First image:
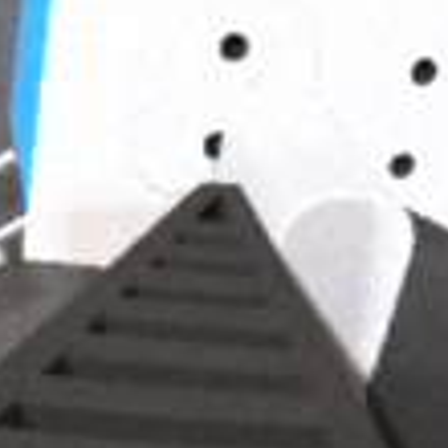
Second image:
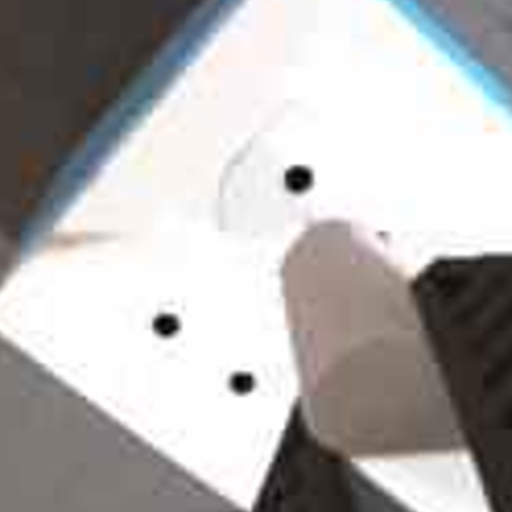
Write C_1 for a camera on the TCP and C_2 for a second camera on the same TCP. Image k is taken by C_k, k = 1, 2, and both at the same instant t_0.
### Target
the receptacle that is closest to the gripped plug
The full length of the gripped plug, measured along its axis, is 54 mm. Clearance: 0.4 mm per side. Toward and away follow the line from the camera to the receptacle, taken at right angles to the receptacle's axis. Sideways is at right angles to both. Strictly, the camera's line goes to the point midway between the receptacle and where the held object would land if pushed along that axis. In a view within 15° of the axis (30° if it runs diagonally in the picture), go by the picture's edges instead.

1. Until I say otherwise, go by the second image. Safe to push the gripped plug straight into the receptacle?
Yes. It's lined up and straight, so push it straight in.
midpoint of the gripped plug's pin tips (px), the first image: [245, 144]
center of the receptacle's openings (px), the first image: [225, 97]
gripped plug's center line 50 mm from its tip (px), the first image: [315, 311]
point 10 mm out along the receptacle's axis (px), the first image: [233, 116]
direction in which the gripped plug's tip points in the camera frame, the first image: [0.05, -0.30, 0.95]
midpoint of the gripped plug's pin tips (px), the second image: [360, 259]
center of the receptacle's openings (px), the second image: [338, 212]
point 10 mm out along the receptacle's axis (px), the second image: [346, 230]
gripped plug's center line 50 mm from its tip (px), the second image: [429, 427]
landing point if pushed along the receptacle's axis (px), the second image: [339, 211]
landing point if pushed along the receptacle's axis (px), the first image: [224, 97]
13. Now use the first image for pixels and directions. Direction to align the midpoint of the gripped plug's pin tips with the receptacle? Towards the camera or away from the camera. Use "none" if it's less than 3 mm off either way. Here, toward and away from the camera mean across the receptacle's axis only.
none
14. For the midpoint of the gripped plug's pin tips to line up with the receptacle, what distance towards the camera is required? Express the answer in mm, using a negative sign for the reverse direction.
-0.2
